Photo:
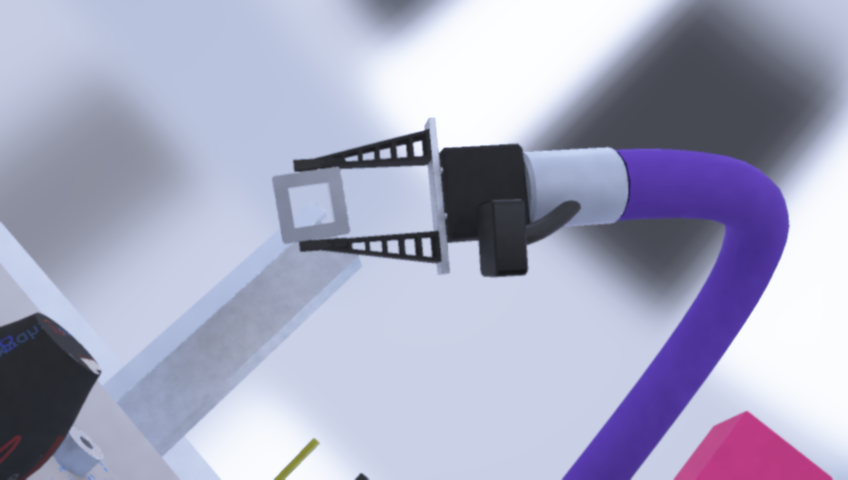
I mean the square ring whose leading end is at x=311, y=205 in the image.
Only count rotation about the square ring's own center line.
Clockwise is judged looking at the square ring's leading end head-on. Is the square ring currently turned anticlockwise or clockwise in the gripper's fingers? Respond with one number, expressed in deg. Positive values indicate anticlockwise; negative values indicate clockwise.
+6
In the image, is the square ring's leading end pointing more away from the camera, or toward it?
toward
